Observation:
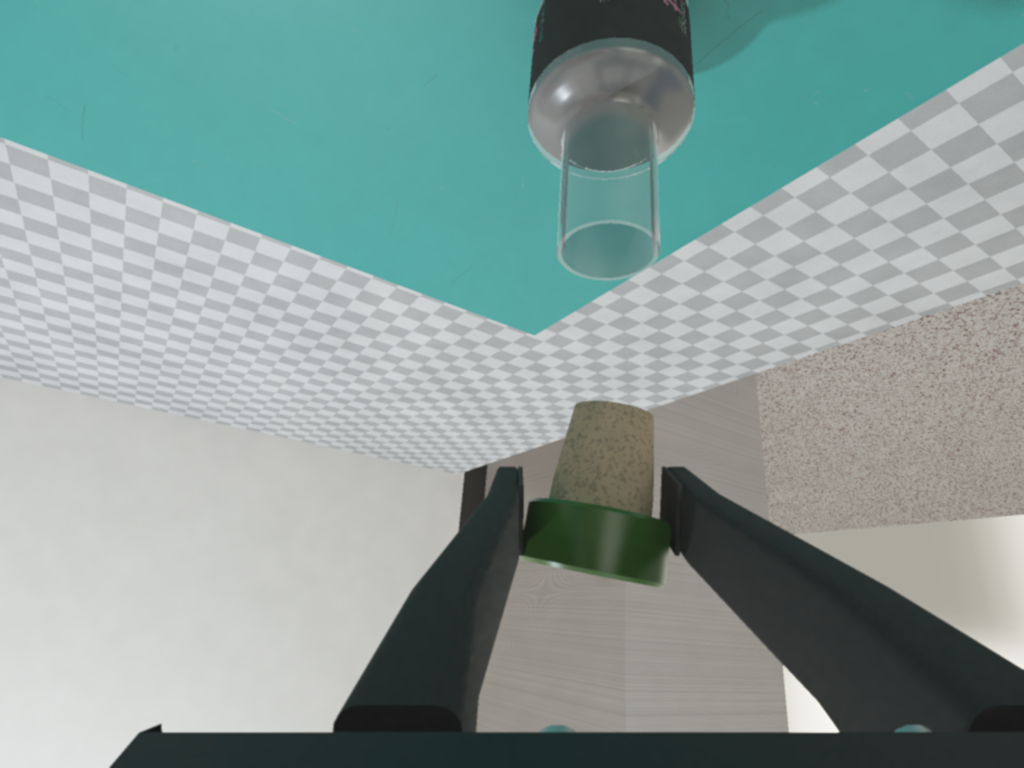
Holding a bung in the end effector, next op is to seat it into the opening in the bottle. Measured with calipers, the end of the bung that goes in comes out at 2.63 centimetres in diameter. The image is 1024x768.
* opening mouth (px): [607, 252]
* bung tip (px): [613, 412]
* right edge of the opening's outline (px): [655, 251]
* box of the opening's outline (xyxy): [561, 223, 655, 278]
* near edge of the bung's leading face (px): [613, 401]
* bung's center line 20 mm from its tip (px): [602, 485]
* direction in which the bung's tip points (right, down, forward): [0.19, -0.95, 0.27]
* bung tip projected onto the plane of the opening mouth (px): [614, 270]
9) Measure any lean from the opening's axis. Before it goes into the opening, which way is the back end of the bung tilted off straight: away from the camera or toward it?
The back end is tilted 5° away from the camera.
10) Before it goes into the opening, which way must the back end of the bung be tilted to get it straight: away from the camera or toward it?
The back end must be tilted 5° toward the camera.
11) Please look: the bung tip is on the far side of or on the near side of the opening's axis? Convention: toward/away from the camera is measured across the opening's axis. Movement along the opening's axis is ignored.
far side
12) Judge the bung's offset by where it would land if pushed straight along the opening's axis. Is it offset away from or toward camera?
Away
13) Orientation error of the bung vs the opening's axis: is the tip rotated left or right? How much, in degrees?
8° right
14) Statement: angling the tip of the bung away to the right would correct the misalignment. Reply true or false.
false
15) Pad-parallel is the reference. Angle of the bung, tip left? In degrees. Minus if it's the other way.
-11
